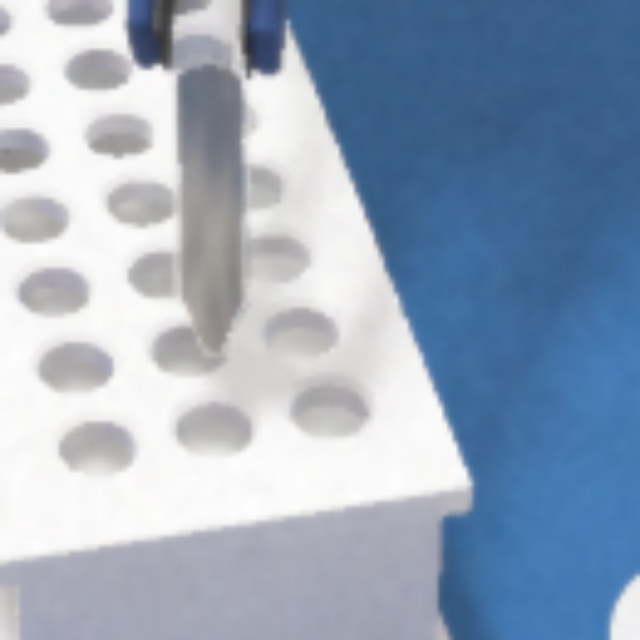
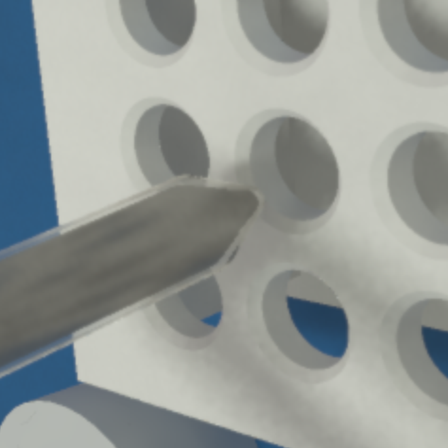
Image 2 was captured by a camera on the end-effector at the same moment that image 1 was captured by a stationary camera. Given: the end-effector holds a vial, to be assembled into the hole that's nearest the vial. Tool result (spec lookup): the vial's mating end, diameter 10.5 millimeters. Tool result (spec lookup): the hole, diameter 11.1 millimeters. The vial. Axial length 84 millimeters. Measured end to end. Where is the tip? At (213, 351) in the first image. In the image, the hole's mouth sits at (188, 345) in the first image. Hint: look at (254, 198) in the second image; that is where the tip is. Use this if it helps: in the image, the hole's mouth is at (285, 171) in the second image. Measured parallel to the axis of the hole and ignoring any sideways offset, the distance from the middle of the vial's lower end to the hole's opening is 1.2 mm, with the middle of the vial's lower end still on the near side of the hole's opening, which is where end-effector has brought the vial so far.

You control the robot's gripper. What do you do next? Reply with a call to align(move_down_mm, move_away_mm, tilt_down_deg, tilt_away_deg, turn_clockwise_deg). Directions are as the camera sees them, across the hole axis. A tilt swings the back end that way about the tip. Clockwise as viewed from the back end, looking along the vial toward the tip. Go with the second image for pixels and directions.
align(-1.3, -4.2, -2, 3, 0)
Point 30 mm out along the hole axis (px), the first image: (187, 184)
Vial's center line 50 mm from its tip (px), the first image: (208, 62)
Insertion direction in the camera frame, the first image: [0.02, 0.82, 0.58]
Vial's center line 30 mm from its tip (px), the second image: (53, 289)
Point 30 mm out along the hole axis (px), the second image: (69, 257)
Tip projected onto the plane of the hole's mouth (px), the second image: (261, 195)
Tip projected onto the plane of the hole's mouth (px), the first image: (213, 357)
